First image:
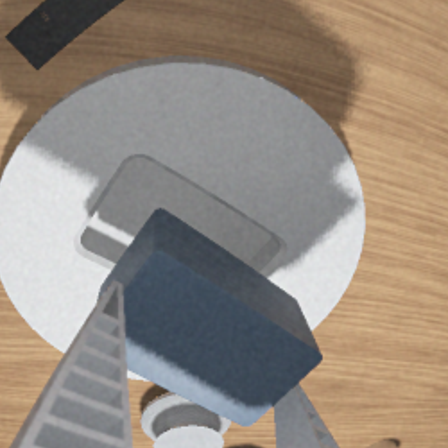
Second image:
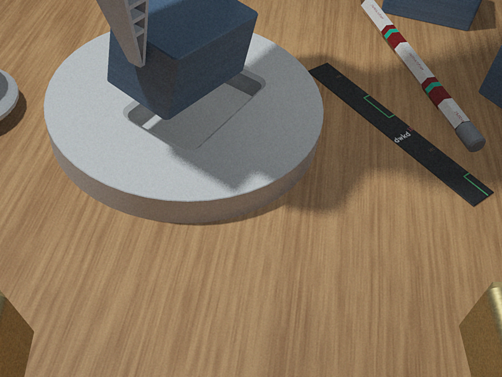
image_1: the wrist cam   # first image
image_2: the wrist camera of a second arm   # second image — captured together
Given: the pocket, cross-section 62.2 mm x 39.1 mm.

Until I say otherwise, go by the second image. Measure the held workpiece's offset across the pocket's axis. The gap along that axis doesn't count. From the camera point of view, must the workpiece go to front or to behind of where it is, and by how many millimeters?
To behind, 4.9 mm
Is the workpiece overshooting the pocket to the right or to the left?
left
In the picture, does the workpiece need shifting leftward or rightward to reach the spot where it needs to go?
It needs shifting rightward.
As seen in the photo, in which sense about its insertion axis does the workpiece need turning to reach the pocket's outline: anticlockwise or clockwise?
anticlockwise
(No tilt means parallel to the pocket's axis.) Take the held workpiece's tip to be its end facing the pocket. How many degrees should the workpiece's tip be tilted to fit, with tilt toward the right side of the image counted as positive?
8°
